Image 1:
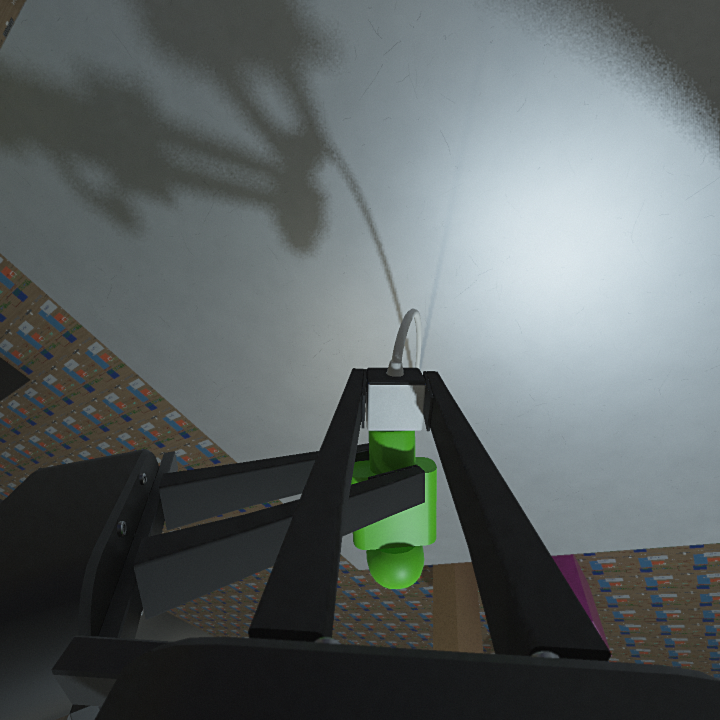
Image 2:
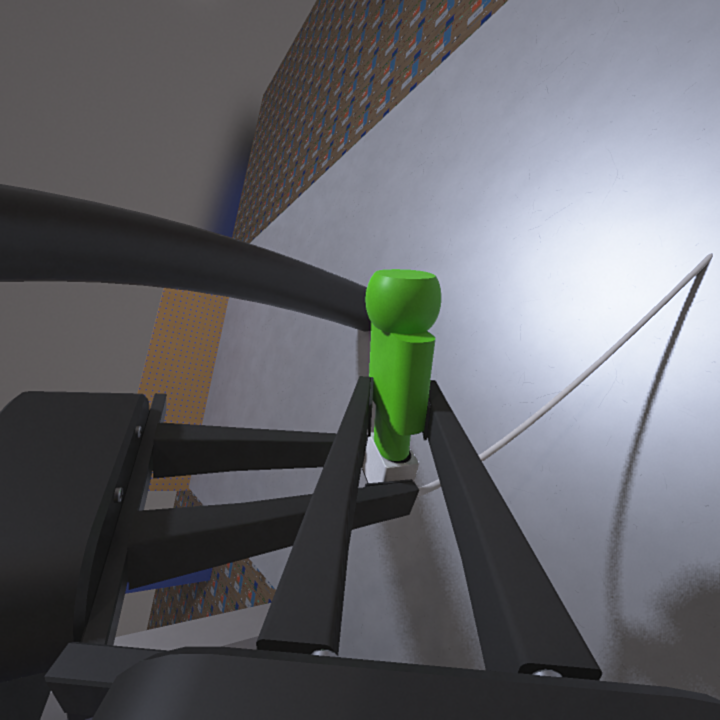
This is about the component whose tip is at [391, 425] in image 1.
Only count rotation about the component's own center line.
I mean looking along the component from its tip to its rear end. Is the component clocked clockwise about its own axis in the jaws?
yes
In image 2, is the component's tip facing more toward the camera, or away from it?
away
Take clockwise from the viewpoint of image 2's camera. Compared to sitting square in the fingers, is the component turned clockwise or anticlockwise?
anticlockwise
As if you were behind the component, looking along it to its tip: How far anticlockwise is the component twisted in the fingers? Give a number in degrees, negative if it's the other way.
18
